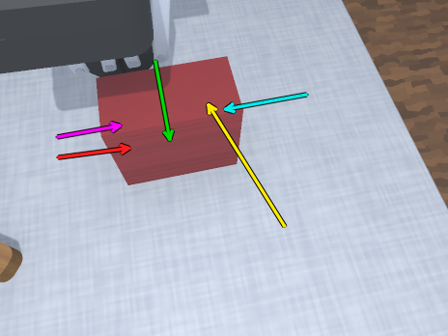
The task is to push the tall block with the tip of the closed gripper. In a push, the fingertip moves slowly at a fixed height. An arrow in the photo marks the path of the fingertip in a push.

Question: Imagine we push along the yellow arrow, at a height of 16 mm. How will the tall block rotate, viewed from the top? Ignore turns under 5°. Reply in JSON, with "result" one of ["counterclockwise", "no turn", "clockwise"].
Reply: {"result": "counterclockwise"}

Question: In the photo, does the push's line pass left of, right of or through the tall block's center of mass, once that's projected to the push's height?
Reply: Right of it
